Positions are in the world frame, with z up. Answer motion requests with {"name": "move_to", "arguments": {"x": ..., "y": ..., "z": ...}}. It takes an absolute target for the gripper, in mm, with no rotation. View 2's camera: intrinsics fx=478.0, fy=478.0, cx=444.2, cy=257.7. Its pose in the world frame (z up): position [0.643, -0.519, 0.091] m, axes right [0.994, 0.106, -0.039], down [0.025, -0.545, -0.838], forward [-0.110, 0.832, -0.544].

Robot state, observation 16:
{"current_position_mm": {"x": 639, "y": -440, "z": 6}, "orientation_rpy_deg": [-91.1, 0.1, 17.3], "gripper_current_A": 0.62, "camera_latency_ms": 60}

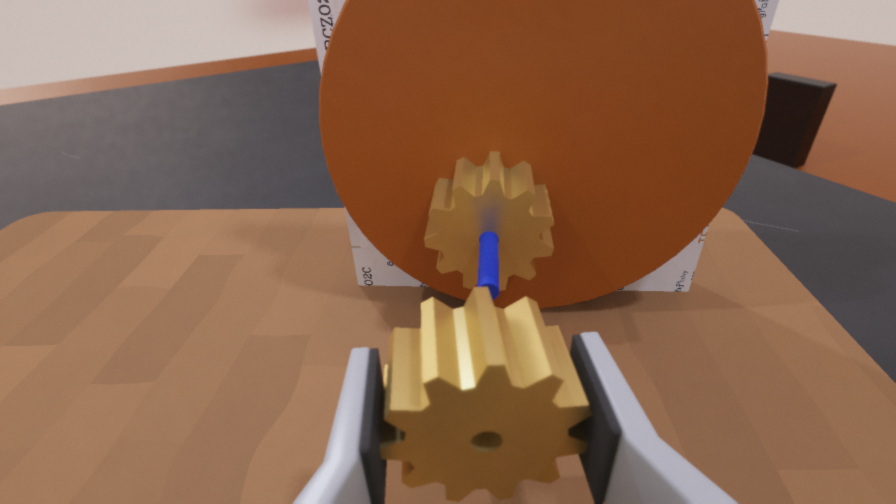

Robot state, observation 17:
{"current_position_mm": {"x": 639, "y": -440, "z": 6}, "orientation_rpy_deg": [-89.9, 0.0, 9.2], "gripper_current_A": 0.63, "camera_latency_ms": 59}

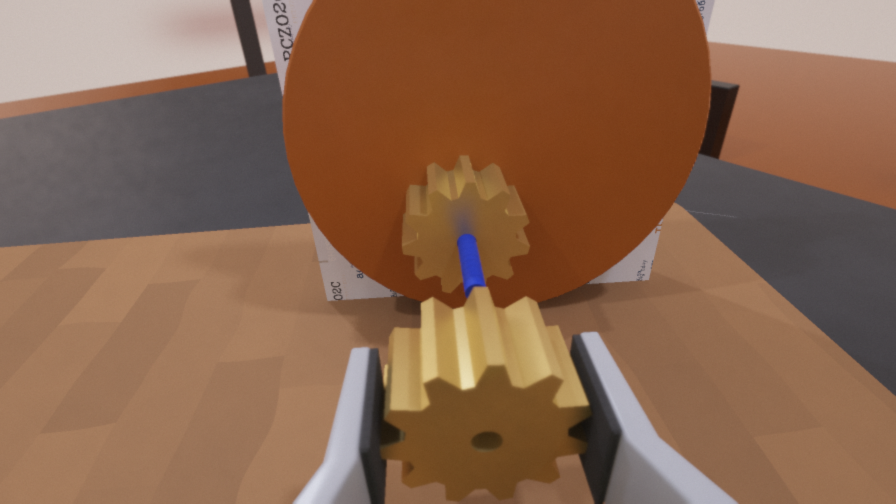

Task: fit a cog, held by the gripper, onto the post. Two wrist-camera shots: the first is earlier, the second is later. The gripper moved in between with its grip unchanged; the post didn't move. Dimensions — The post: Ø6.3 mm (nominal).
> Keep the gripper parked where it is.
{"name": "move_to", "arguments": {"x": 639, "y": -440, "z": 6}}
